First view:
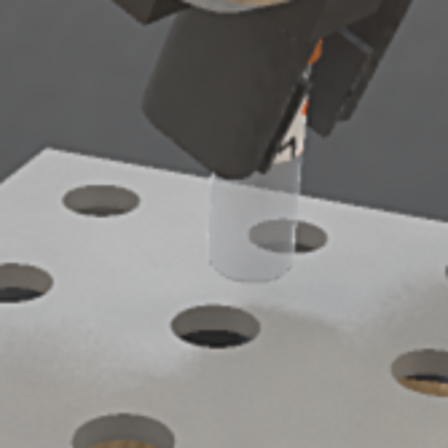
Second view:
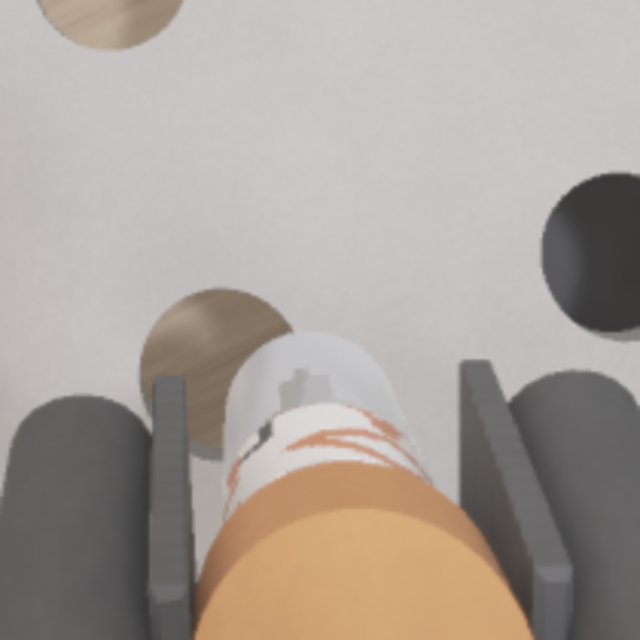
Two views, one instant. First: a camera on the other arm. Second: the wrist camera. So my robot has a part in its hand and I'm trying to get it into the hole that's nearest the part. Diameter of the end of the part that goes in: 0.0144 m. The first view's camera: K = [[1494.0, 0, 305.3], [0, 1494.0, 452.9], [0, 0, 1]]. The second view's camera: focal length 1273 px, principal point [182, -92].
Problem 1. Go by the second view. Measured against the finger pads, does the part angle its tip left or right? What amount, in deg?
right, 2 degrees
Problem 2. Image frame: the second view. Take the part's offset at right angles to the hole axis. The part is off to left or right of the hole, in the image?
Right
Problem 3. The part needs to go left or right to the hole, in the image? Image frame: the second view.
Left
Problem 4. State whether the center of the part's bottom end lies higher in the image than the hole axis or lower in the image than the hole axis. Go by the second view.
lower
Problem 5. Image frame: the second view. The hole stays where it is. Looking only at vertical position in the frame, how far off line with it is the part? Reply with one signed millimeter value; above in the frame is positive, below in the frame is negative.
-1.4 mm
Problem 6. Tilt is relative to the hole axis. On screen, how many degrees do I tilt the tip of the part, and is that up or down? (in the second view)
3°, down
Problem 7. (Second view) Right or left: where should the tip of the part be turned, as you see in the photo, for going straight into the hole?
left
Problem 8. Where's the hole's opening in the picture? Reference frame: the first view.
[215, 326]
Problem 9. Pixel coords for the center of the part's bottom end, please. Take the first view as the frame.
[249, 264]
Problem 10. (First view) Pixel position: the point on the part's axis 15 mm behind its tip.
[255, 183]
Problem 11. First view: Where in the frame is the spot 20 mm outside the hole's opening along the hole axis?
[218, 217]
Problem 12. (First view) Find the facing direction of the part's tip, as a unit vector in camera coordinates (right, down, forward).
[-0.08, 0.80, 0.59]
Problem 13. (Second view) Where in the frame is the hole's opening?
[222, 374]
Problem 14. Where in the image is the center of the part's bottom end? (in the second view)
[310, 416]
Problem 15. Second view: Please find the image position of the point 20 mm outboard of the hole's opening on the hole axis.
[226, 431]
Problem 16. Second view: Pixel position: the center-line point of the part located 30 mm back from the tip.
[339, 564]
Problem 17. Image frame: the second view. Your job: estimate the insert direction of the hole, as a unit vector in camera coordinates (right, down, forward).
[0.01, 0.14, 0.99]
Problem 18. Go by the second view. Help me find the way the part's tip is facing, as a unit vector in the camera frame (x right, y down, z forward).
[0.04, 0.10, 0.99]
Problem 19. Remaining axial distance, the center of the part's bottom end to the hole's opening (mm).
9.3 mm
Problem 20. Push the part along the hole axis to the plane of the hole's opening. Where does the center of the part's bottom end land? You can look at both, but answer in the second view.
[301, 391]
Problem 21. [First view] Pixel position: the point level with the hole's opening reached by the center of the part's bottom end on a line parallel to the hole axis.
[247, 313]
